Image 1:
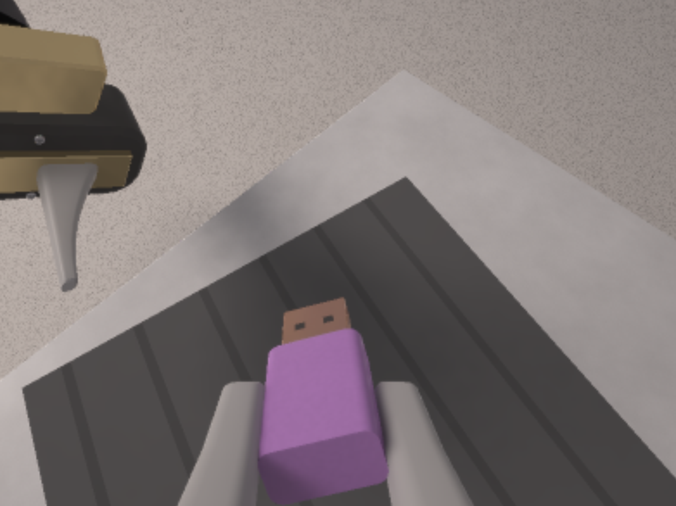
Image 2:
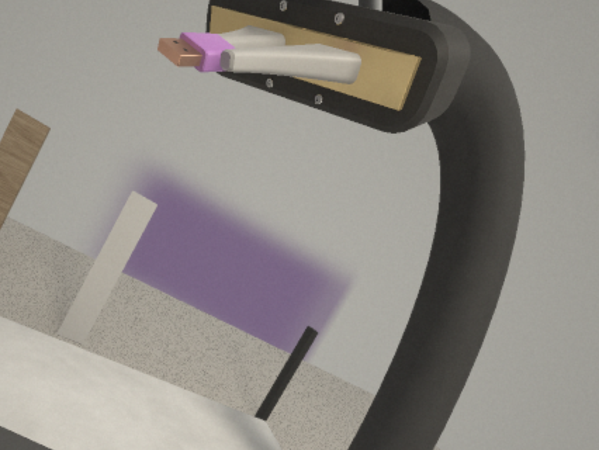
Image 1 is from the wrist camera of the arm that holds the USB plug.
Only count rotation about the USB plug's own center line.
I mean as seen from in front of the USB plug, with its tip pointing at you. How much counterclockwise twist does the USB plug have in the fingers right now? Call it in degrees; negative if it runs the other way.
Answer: -16.1
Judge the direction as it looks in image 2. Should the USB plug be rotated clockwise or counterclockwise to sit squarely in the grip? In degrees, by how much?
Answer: counterclockwise, 16.1 deg
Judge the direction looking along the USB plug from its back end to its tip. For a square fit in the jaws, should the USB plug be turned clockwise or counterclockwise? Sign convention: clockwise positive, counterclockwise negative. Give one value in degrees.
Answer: 16.1
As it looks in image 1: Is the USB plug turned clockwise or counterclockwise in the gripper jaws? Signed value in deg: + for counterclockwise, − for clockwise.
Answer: 16.1
